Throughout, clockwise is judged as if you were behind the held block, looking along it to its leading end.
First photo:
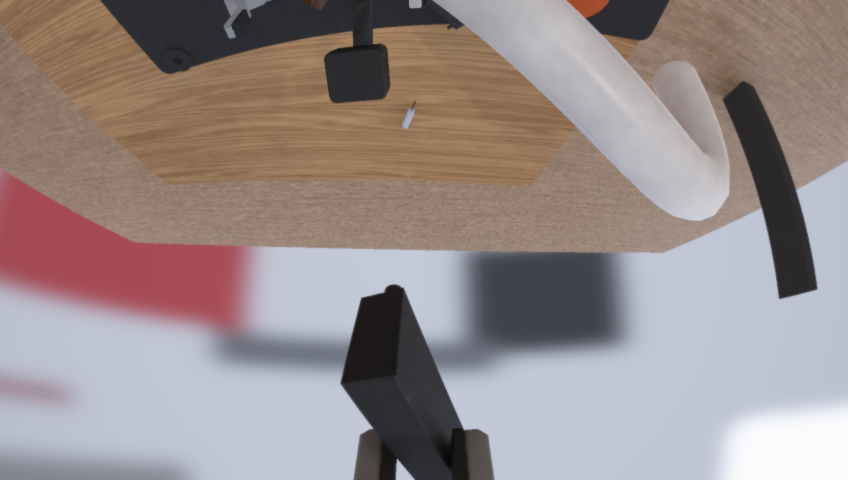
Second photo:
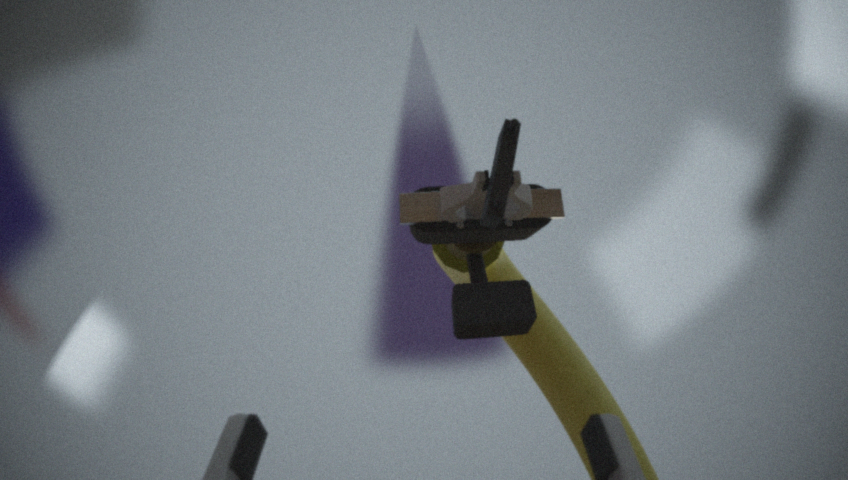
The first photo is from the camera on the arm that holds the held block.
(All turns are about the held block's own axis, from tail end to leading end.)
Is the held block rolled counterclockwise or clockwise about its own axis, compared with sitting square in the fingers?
counterclockwise
